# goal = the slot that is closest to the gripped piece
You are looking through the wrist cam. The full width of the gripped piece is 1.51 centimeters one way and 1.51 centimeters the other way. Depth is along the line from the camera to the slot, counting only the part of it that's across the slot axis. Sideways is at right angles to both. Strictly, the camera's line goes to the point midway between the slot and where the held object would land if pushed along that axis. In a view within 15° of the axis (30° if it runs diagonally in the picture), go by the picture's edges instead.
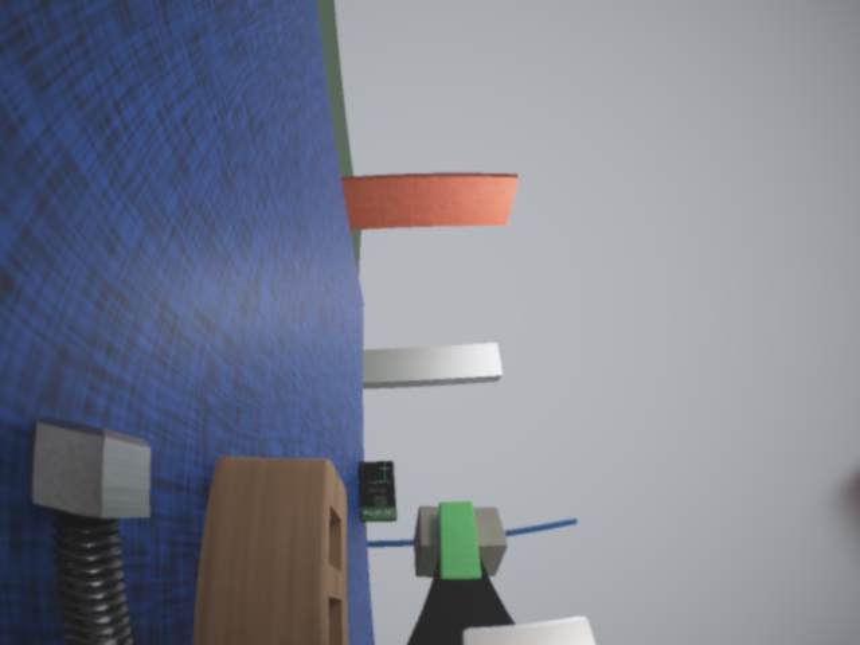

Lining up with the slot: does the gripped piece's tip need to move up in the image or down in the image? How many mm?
Up, 1.0 mm
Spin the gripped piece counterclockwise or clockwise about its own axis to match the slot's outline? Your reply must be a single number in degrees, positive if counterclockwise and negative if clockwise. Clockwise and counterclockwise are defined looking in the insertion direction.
27.8
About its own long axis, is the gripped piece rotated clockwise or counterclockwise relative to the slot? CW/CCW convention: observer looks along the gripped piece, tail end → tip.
Clockwise
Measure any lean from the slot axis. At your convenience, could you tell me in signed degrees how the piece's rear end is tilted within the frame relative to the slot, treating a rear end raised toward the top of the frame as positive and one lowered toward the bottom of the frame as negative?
-6.3°
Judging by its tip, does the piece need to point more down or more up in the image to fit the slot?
down
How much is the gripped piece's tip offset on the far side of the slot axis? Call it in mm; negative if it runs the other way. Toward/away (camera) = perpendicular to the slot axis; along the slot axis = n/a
-1.6
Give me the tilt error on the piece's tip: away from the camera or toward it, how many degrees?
Toward the camera, 6.1°
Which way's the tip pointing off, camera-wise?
Toward the camera.
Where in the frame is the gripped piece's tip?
(416, 541)
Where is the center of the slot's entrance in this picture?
(335, 540)
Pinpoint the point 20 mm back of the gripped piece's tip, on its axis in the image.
(486, 542)
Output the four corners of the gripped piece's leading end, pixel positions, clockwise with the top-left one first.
(418, 507), (420, 545), (415, 574), (413, 538)
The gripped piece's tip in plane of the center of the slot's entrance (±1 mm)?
No
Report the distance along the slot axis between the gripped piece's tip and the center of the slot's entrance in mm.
23.3 mm
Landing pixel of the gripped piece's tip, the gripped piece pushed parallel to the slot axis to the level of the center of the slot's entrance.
(334, 543)
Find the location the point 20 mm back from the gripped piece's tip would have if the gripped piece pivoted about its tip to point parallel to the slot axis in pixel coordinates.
(487, 535)
